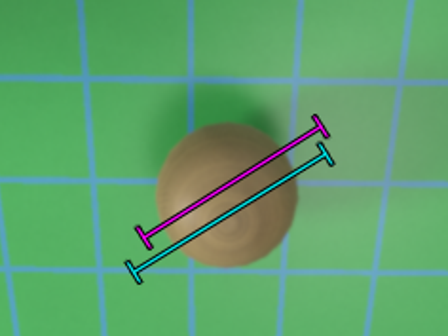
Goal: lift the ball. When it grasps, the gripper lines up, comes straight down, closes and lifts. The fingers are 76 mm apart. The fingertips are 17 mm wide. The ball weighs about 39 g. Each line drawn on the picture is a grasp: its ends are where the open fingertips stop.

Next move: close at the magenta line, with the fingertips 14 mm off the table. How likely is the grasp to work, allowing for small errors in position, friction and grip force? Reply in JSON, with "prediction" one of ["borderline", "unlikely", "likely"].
{"prediction": "likely"}
